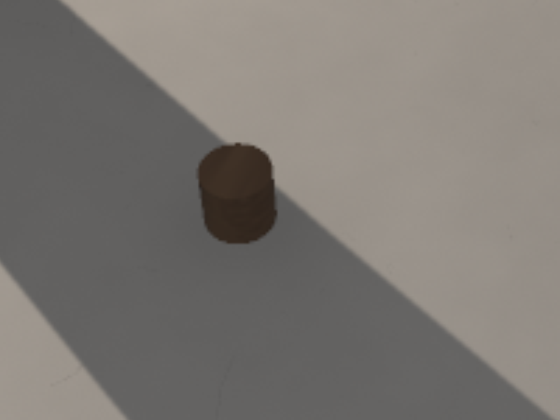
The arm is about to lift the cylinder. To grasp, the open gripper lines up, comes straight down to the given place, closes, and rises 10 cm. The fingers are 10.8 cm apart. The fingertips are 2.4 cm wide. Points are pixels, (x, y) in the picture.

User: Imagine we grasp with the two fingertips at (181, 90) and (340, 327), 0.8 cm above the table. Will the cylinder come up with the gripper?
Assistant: Yes.
